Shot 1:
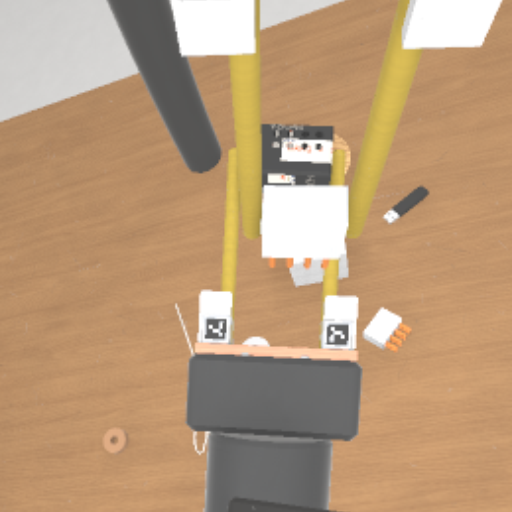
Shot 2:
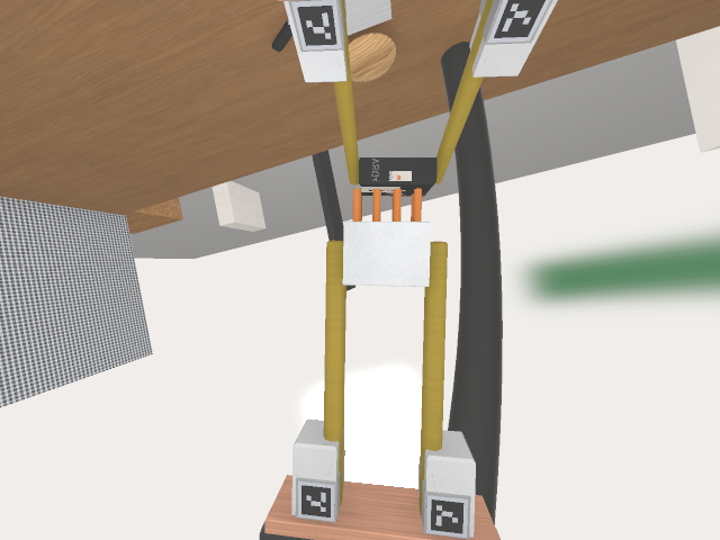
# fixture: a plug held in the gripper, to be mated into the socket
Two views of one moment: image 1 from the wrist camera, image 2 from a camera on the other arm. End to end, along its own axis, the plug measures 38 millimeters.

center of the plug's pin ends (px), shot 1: [298, 257]
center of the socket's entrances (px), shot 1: [297, 139]
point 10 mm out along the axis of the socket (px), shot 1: [298, 124]
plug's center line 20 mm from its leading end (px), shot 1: [301, 231]
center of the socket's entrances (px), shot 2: [386, 192]
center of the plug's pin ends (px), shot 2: [387, 192]
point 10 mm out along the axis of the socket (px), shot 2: [386, 206]
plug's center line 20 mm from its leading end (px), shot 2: [385, 241]
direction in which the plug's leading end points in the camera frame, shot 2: [0.02, -1.00, -0.03]
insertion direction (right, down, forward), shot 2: [0.02, -1.00, -0.03]
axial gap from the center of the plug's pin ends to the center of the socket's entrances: 23.6 mm
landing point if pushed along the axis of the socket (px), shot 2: [388, 134]
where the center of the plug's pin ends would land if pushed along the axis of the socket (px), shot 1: [295, 282]

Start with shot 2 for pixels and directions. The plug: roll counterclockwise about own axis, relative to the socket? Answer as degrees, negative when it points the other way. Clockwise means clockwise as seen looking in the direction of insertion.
2

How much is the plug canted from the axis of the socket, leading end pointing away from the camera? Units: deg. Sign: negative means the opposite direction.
0

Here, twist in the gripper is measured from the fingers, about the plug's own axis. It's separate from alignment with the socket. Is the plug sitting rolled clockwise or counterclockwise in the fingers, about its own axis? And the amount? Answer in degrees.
2° clockwise

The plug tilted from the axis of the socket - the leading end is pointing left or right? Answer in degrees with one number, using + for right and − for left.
0

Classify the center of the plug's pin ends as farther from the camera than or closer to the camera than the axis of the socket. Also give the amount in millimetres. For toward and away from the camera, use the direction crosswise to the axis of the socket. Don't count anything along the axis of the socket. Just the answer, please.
89.4 mm closer

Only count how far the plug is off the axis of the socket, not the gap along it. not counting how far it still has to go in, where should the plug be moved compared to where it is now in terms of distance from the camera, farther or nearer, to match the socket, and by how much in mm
farther, 89.4 mm

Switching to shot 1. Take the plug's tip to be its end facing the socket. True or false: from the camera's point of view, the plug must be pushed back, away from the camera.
True
